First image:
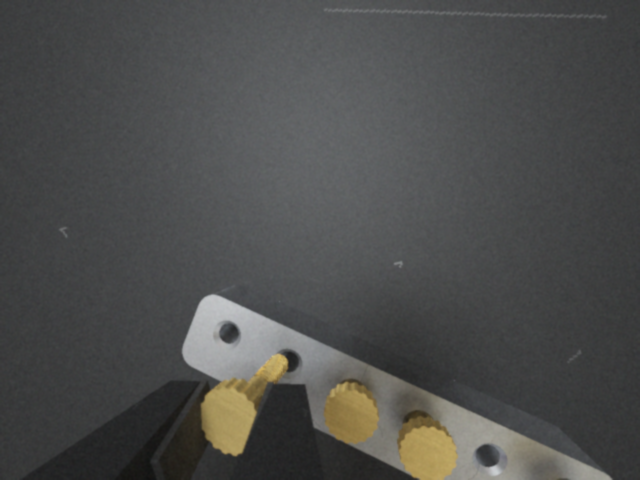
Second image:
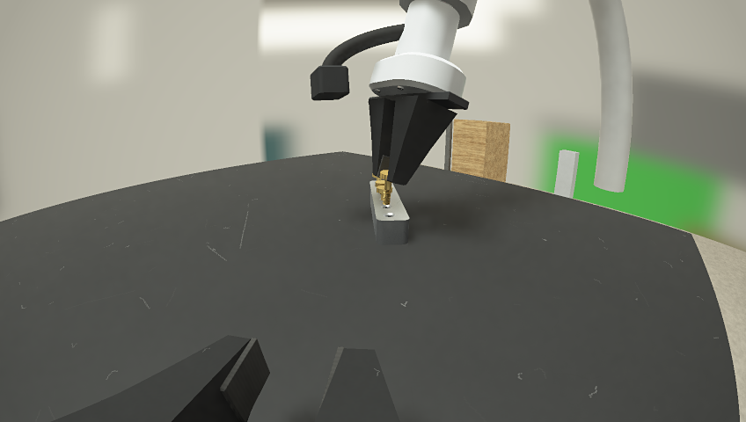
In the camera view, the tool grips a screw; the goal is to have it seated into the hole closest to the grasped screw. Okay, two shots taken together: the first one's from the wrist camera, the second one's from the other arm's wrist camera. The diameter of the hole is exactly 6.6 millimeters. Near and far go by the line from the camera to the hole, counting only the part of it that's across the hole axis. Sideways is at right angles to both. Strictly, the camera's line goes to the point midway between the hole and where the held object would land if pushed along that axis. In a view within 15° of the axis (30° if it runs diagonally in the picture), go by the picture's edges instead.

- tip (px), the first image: (279, 363)
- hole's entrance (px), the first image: (287, 363)
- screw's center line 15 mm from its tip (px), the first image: (255, 390)
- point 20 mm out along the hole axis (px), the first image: (268, 400)
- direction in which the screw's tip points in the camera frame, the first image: [0.25, -0.03, 0.97]
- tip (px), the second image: (386, 203)
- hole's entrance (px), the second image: (386, 206)
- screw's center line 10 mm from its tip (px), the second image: (387, 192)
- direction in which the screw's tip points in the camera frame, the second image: [-0.07, 0.90, 0.42]
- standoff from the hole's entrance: 3 mm
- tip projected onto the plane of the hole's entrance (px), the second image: (386, 207)
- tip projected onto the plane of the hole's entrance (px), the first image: (281, 359)
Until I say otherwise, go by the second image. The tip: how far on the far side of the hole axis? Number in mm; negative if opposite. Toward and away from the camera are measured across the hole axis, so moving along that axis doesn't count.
-2
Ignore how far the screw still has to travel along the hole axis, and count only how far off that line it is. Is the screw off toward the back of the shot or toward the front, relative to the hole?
Toward the front
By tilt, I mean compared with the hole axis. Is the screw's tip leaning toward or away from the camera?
It's leaning away from the camera.
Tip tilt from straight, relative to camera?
6° away from the camera.
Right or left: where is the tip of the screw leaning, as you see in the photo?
left
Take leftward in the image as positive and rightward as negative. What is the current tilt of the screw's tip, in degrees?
4°
